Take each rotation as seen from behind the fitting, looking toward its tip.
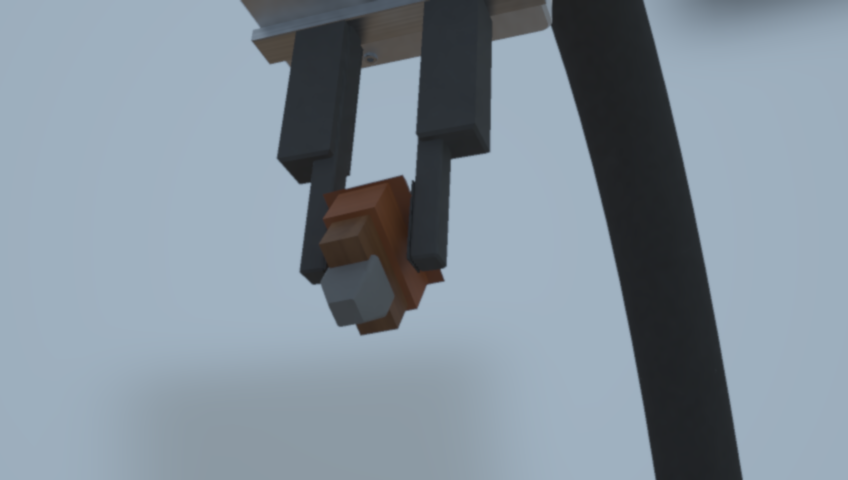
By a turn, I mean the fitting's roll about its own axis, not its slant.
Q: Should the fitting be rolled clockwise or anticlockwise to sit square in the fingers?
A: anticlockwise
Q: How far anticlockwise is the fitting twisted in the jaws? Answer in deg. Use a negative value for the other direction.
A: -4
